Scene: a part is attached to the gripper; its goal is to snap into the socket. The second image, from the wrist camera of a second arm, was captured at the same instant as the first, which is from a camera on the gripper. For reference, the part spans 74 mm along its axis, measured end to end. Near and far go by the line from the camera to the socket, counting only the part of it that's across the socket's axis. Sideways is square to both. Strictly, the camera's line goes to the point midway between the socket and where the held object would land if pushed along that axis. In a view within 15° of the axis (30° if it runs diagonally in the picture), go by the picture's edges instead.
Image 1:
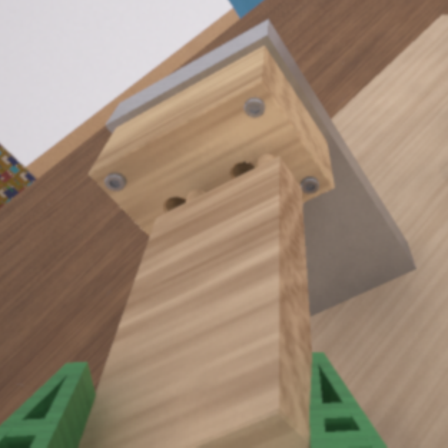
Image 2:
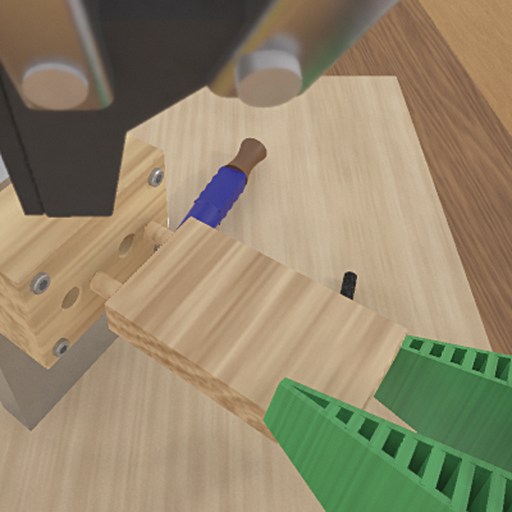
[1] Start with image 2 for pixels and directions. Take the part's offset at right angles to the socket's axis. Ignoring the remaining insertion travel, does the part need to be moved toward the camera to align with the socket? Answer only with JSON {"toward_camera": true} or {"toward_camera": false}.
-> {"toward_camera": true}

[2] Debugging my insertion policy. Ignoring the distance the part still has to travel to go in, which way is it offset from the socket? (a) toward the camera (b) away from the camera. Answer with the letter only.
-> b

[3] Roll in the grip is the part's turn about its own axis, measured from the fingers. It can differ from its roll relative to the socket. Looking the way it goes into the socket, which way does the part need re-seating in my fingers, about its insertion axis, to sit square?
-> Clockwise

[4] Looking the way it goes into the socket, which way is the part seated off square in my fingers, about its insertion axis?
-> Counterclockwise

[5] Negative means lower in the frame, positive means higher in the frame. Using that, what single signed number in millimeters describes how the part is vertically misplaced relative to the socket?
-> +8 mm
